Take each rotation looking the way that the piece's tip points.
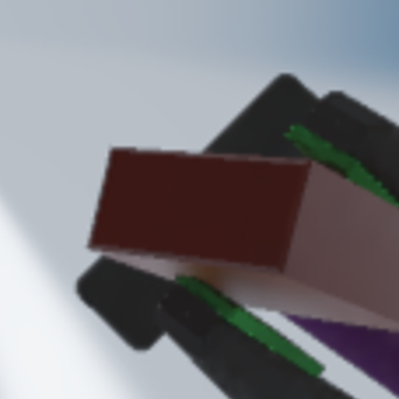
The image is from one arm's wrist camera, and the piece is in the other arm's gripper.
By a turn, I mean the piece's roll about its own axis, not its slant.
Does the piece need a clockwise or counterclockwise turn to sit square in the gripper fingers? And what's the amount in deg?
25° counterclockwise
